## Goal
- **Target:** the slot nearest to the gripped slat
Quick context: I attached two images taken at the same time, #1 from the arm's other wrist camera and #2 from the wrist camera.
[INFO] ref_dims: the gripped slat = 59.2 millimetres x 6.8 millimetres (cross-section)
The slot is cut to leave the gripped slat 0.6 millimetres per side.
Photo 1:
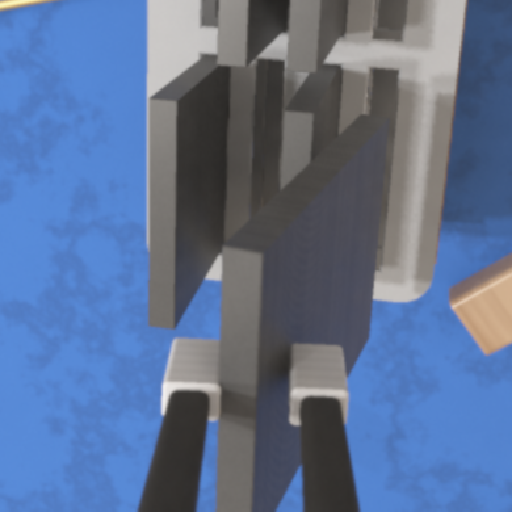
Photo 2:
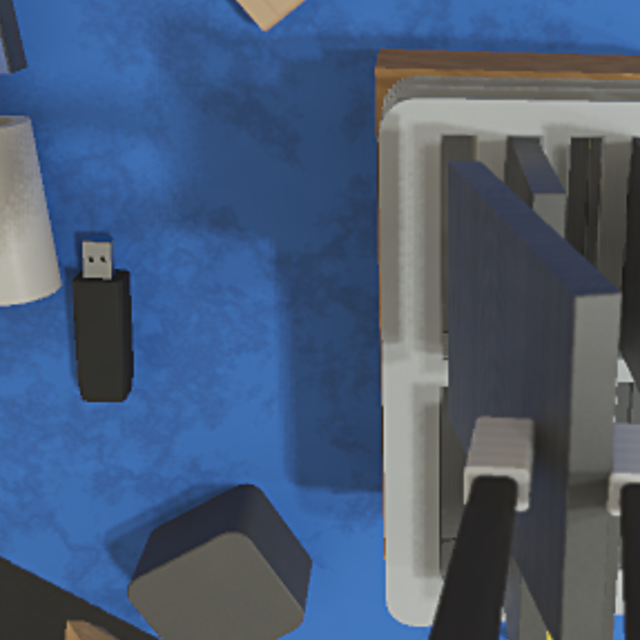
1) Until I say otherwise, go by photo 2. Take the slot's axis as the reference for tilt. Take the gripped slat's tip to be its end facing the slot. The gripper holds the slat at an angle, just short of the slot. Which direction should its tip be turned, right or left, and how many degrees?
Right, 10 degrees
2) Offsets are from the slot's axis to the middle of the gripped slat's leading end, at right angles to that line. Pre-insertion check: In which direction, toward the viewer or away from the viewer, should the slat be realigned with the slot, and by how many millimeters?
Away from the viewer, 3.1 mm
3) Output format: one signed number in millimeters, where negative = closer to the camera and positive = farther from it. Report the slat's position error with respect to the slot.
-3.1
